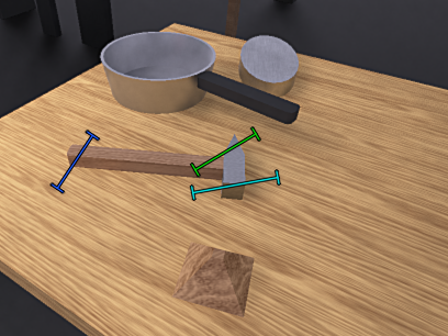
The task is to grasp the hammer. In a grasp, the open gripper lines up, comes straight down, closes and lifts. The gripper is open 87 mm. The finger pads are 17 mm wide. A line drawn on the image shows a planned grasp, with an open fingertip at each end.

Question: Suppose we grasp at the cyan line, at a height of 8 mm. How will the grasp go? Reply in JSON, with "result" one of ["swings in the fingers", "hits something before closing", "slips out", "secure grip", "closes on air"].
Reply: {"result": "secure grip"}
